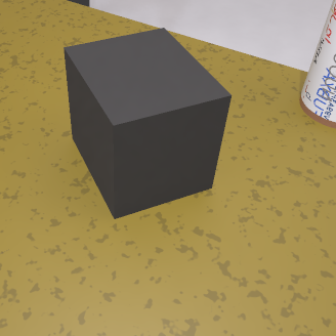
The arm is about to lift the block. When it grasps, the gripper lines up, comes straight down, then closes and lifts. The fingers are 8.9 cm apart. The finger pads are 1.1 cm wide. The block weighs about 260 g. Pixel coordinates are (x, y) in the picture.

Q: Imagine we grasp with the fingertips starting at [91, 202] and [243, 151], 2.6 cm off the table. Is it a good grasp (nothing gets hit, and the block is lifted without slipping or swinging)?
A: No.
